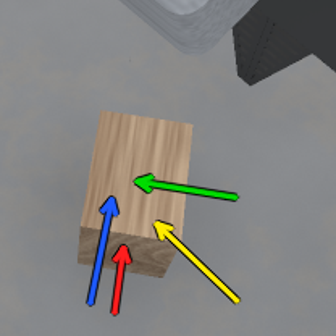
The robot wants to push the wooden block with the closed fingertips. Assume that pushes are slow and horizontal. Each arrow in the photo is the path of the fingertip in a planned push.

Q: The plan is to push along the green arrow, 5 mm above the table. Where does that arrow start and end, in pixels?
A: From (235, 197) to (137, 181)

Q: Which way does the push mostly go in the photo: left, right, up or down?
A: left

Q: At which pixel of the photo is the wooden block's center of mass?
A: (132, 196)

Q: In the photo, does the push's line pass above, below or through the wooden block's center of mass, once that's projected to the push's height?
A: Above it

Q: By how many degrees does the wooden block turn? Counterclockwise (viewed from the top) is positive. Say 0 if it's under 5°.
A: 49
